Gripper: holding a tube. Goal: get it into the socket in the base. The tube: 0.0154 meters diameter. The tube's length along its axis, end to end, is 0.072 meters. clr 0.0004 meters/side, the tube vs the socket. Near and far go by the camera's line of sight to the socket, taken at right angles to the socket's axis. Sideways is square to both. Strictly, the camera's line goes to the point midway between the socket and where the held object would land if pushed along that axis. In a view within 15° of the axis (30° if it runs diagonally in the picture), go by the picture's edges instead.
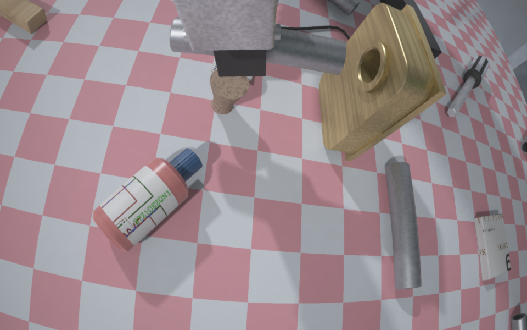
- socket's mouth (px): [368, 65]
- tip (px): [340, 57]
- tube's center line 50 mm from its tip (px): [224, 38]
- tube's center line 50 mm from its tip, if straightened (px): [225, 29]
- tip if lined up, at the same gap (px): [342, 56]
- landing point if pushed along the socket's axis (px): [366, 66]
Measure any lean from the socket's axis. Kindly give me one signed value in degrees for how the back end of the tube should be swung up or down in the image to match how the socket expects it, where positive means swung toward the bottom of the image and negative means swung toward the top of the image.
-4°
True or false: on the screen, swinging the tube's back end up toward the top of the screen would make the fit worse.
False
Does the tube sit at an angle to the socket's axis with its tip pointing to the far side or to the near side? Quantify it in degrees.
near side, 11 degrees
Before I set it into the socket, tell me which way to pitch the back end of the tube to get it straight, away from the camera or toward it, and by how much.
Toward the camera by 11°
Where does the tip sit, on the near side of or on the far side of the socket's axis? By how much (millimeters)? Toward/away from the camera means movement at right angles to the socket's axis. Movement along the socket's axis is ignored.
far side, 1.3 mm
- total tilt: 12 degrees
